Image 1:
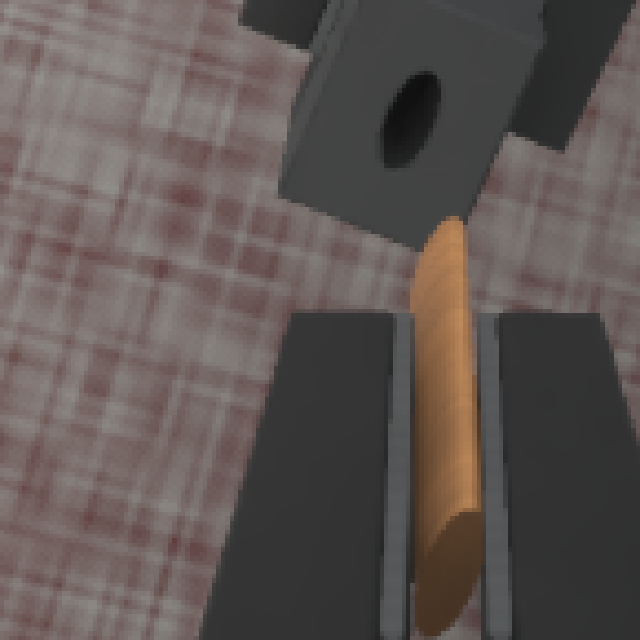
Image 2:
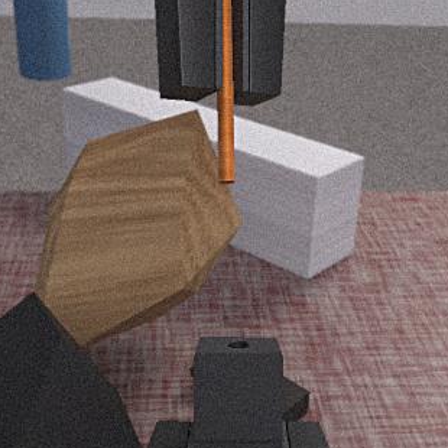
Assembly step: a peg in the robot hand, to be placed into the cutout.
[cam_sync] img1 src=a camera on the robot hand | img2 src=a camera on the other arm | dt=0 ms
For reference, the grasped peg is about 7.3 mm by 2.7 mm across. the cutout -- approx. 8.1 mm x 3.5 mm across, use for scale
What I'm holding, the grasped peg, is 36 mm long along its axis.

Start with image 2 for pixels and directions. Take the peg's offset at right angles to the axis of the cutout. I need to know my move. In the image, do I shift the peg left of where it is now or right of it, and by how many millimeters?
Right of it, 2.1 mm
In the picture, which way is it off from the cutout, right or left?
left
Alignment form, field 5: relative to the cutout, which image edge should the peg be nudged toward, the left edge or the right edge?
Right edge
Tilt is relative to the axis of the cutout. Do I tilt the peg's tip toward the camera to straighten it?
No.
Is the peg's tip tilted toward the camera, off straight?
Yes.
